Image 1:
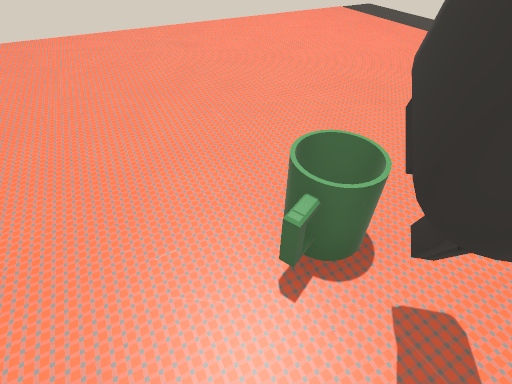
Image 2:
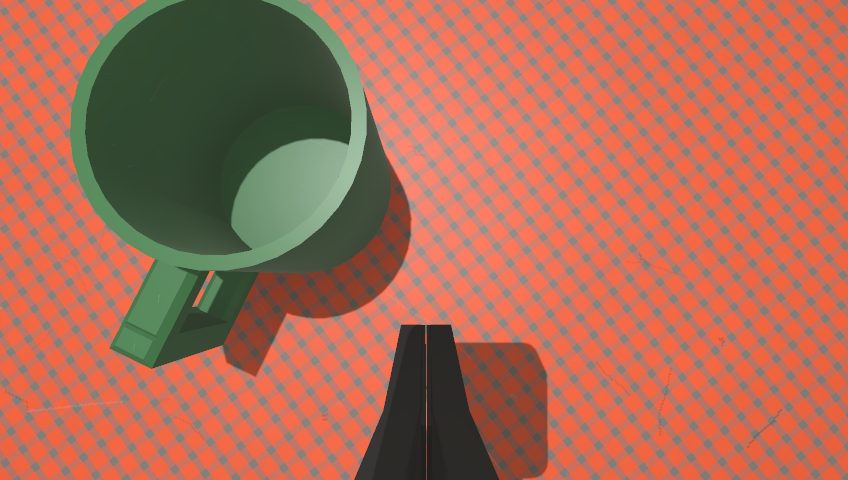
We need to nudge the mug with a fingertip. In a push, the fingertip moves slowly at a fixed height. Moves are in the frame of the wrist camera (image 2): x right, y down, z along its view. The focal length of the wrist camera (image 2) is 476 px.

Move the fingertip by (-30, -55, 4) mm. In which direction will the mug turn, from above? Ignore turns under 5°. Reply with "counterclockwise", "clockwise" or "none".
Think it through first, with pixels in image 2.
The push goes from (426, 355) to (312, 140).
In image 2, it goes mostly up.
The center of mass is at (268, 183). Projected to the push's height, it's at (232, 162).
The push's line passes right of the center of mass.
Pushing up, right of the center of mass, turns it counterclockwise.
Answer: counterclockwise

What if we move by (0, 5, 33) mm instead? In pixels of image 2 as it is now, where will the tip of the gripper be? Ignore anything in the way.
(425, 346)

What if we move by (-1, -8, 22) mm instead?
(422, 312)

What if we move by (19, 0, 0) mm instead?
(501, 355)

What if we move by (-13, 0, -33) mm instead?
(355, 400)

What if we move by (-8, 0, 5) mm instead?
(395, 351)

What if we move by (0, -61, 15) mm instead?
(425, 127)
